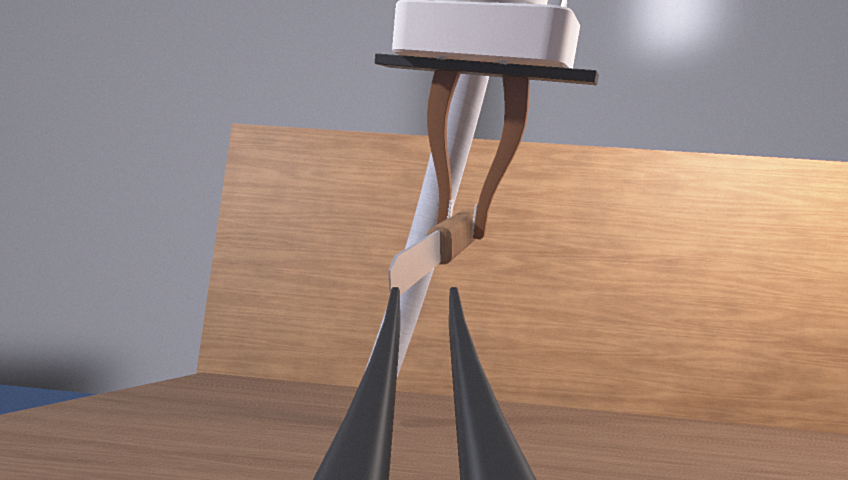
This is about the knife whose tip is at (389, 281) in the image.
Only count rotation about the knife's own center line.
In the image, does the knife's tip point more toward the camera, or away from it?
Toward
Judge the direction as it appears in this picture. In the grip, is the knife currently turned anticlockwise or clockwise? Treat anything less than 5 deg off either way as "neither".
Anticlockwise
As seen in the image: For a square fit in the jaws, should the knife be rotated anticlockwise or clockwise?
Clockwise
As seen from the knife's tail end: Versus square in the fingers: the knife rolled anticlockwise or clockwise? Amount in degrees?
Clockwise, 9 deg
